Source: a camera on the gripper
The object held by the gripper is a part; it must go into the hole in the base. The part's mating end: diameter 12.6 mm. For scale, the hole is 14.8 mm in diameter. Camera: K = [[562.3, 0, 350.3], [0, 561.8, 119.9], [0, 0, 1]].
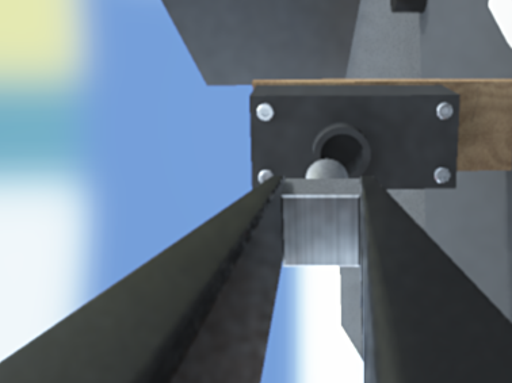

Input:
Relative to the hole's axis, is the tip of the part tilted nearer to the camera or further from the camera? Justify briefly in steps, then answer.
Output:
Tip at (327, 179)
30 mm back along its center line: (322, 221)
If it were straight, that would be at (331, 214)
The difference has a component of 5.4 px further from the camera
At about 3.79 px/mm, that's 5.4 / 3.79 = 1.4 mm
Its rear end leans asin(1.4 / 30) = 3° that way, so its tip points nearer to the camera
=> Nearer
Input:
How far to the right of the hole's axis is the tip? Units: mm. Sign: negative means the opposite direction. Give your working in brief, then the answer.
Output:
Tip at (327, 179), hole at (342, 155)
Gap along the axis ≈ 20.2 mm
Pushed straight in, it lands at (324, 161)
Its miss has a component of 18.1 px to the left
Scale that way ≈ 2.97 px/mm
Offset = 18.1 / 2.97 = 6.1 mm
=> -6.1
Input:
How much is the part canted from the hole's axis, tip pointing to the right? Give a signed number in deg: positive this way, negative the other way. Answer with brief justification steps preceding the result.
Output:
Tip at (327, 179)
30 mm back along its center line: (322, 221)
If it were straight, that would be at (331, 214)
The difference has a component of 10.6 px to the left
At about 4.01 px/mm, that's 10.6 / 4.01 = 2.6 mm
Its rear end leans asin(2.6 / 30) = 5° that way, so its tip points to the right
=> 5
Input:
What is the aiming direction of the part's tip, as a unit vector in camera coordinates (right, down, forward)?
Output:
[0.00, -0.25, 0.97]
